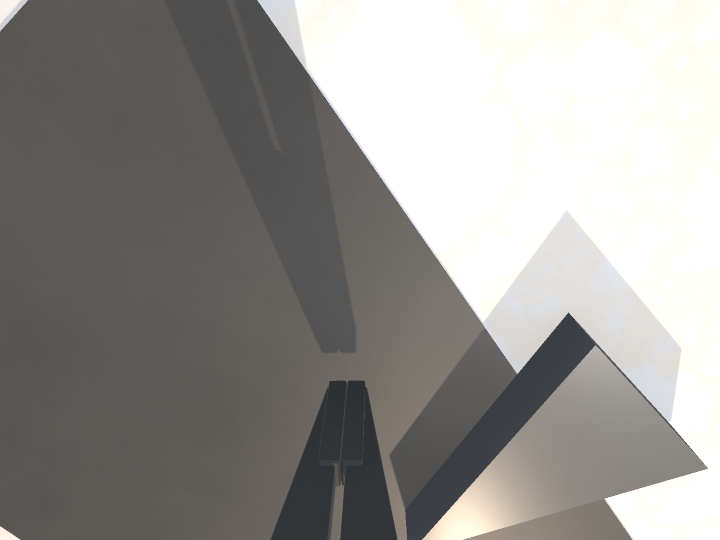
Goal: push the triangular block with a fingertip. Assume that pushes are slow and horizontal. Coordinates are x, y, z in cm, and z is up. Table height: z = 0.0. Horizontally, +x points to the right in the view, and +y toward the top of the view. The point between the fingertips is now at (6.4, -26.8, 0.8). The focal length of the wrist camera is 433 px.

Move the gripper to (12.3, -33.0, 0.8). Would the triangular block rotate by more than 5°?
Yes.

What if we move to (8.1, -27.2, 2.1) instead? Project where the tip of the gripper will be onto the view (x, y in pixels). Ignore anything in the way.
(406, 436)

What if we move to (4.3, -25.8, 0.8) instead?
(276, 365)

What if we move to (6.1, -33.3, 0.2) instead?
(341, 517)
